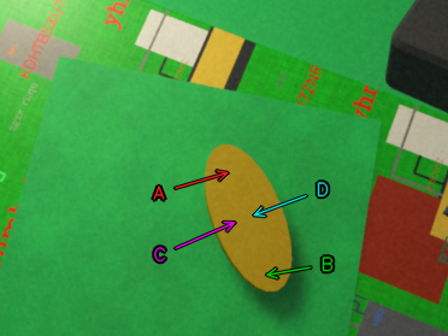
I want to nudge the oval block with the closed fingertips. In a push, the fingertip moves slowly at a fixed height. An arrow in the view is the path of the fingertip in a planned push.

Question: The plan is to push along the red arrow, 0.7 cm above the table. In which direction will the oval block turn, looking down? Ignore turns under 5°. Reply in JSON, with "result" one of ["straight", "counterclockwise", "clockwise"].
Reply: {"result": "clockwise"}
